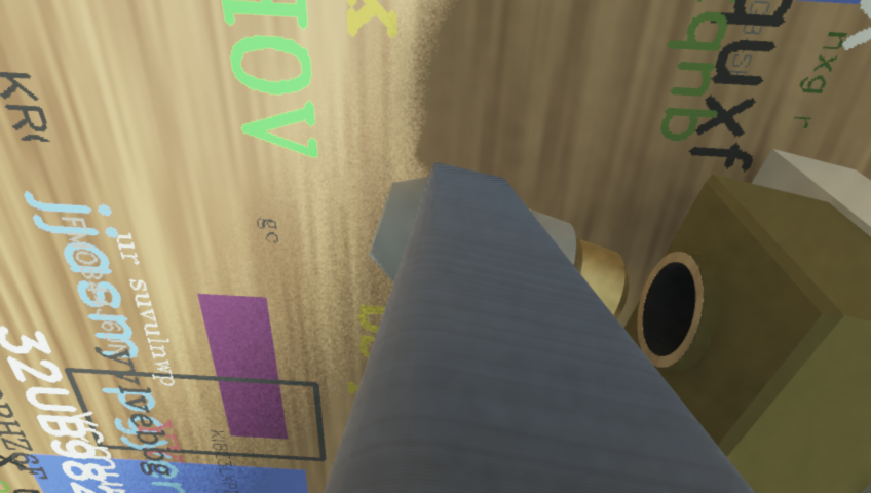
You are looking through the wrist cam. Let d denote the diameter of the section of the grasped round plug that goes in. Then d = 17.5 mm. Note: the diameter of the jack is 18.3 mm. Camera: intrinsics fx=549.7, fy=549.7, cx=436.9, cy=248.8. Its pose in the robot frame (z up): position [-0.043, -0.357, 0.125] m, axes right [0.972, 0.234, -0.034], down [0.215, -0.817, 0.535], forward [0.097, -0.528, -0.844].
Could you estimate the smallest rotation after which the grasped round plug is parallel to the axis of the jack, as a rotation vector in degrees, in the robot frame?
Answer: [0, 0, 7]

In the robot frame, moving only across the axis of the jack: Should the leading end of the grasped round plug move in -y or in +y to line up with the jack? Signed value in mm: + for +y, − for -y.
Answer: 3.3

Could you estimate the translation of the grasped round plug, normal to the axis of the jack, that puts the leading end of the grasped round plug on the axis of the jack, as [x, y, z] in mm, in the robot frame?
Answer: [0.0, 3.3, 5.0]

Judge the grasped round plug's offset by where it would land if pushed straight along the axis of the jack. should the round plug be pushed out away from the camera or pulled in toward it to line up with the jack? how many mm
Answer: pulled in toward the camera, 6.0 mm

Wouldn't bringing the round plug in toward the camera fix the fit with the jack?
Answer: Yes

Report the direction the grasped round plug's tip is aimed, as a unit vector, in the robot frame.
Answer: [0.99, -0.12, 0.01]

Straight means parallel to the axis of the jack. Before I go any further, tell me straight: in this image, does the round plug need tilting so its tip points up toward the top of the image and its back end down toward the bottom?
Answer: Yes

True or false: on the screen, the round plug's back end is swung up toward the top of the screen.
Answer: True

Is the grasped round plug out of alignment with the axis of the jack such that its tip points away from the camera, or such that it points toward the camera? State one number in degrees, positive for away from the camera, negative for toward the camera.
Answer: 3

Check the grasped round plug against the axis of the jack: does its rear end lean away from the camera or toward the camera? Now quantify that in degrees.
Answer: 3 degrees toward
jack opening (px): (667, 308)
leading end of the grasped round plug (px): (611, 296)
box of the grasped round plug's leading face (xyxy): [594, 267, 629, 326]
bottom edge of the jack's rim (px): (657, 355)
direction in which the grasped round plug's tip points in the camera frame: [0.94, 0.31, 0.15]
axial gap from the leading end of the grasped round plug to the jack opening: 8.6 mm
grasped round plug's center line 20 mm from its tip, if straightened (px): (515, 275)
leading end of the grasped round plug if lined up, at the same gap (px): (624, 299)
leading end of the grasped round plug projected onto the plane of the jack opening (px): (651, 305)
